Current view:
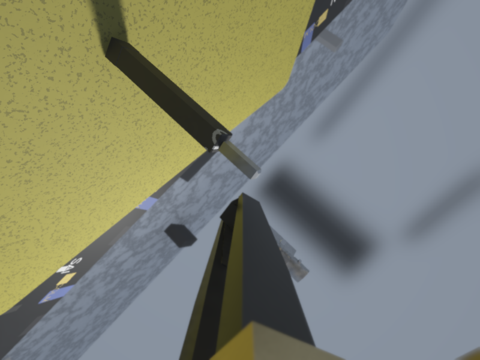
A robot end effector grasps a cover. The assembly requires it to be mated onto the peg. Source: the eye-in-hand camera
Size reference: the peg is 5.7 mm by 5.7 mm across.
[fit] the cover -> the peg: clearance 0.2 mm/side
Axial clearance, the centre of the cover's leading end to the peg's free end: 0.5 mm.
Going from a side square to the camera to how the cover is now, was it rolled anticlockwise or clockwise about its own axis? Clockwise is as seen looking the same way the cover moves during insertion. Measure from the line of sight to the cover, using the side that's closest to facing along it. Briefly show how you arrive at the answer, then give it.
Across its leading end, its midline runs from [224, 214] to [237, 198]
Square to the camera, that would run from [222, 214] to [238, 197]
So it's rolled about 30° anticlockwise
So: anticlockwise
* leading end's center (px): [230, 206]
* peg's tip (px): [257, 175]
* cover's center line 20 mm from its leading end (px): [261, 235]
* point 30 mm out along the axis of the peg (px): [305, 218]
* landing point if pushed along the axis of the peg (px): [229, 205]
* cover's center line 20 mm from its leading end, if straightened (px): [261, 235]
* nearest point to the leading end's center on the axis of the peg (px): [258, 176]
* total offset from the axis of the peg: 19.8 mm
